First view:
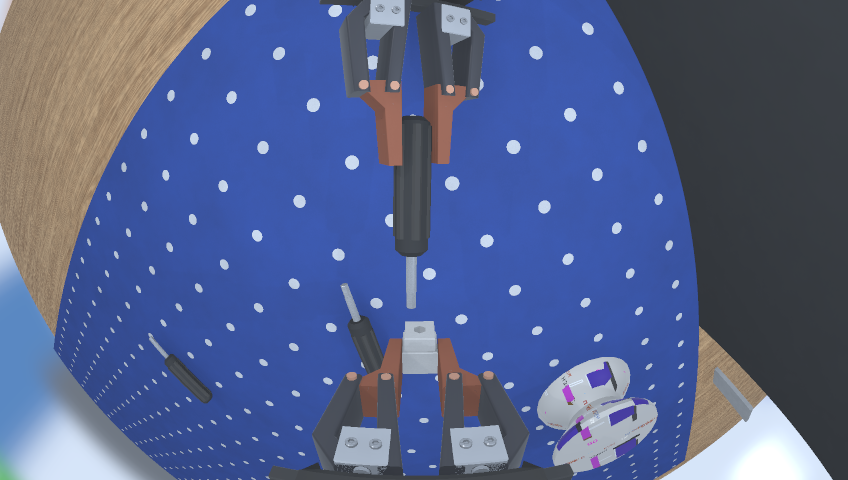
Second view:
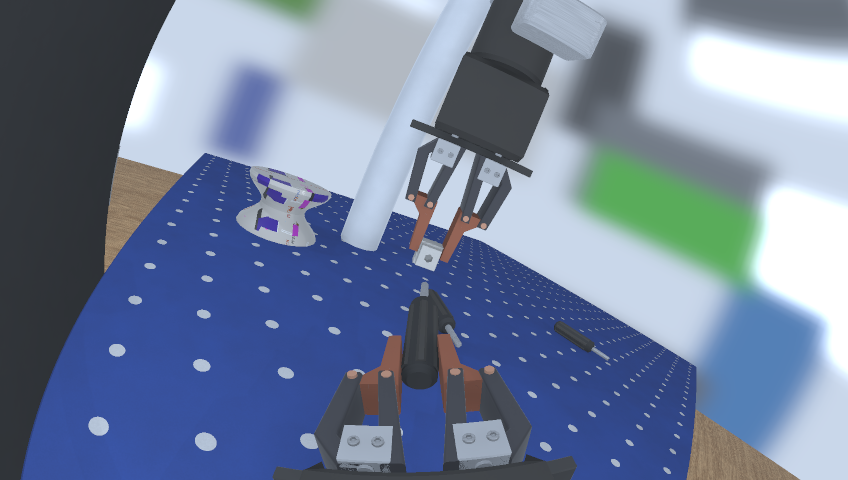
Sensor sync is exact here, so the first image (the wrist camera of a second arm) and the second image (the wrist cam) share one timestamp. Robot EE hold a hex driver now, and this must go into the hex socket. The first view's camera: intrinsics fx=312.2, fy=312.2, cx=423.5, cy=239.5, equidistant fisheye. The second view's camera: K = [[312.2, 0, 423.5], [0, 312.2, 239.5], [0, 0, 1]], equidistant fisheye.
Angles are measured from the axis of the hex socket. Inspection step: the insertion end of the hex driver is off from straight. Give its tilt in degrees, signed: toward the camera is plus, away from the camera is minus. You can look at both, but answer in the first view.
6.7°

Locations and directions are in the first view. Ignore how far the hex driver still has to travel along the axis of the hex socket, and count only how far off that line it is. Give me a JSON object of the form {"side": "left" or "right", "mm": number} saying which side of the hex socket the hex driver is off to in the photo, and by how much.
{"side": "left", "mm": 4.6}

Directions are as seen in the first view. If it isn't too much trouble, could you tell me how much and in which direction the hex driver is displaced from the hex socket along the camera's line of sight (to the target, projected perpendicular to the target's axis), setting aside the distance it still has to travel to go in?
20.8 mm away from the camera
